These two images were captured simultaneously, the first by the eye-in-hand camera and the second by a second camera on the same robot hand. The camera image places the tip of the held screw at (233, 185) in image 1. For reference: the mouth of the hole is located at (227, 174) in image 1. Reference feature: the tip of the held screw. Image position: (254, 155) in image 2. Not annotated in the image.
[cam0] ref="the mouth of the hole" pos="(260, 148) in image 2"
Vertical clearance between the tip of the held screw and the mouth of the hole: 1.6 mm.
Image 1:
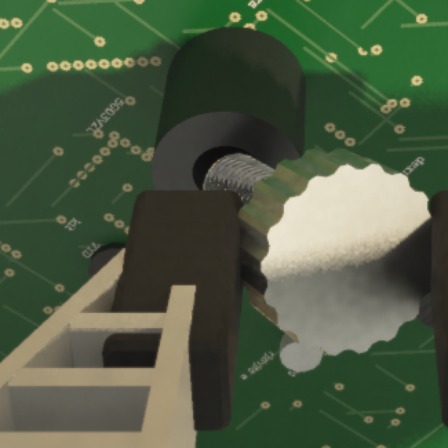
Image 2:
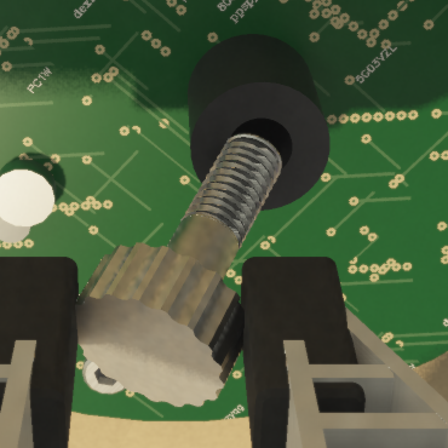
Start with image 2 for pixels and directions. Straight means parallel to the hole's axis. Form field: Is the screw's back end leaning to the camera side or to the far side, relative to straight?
The back end leans 18° to the far side.
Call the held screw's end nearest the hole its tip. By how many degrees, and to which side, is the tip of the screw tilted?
28° to the right
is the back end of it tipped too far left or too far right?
left
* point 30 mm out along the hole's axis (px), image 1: (201, 424)
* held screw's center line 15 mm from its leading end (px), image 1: (300, 227)
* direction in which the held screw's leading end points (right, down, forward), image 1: [-0.41, -0.22, 0.88]
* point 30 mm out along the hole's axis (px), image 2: (288, 308)
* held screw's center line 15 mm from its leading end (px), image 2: (191, 268)
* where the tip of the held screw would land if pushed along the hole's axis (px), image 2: (253, 148)
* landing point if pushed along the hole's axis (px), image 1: (234, 174)
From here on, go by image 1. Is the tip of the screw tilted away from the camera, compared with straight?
Yes
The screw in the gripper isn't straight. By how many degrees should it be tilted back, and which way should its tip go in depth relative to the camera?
26°, tip toward the camera
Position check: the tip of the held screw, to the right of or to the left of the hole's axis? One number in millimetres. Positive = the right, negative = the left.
0.6
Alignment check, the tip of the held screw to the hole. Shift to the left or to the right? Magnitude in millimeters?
0.6 mm left
